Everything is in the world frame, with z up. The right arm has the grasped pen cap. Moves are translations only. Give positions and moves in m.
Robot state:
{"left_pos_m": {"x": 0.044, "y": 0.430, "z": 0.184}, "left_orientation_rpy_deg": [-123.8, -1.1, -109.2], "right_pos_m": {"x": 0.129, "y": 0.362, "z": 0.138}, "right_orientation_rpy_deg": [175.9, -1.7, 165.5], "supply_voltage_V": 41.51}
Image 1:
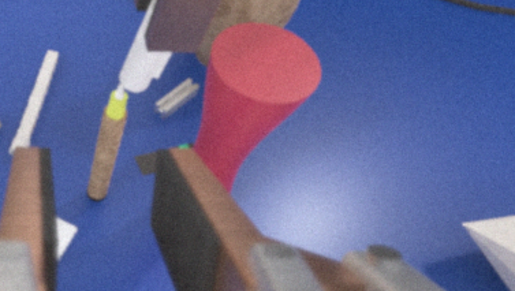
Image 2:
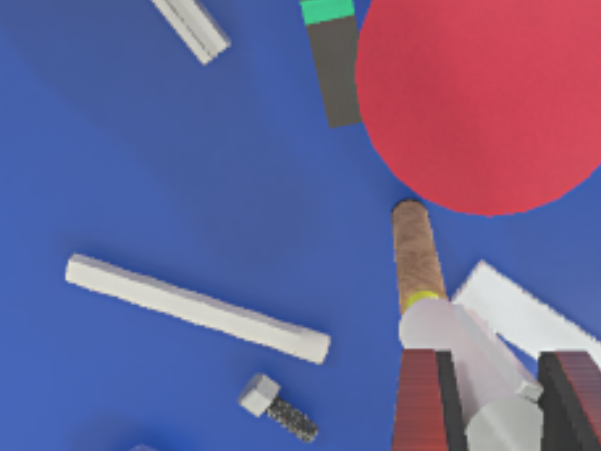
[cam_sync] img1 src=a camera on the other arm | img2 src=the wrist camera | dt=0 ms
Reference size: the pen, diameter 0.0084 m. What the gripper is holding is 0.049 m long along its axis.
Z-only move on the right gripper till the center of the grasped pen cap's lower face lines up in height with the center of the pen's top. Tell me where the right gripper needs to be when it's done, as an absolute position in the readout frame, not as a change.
{"x": 0.129, "y": 0.362, "z": 0.135}

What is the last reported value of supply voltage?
41.51 V

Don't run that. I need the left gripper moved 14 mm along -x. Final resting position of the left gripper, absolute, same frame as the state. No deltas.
{"x": 0.030, "y": 0.430, "z": 0.184}
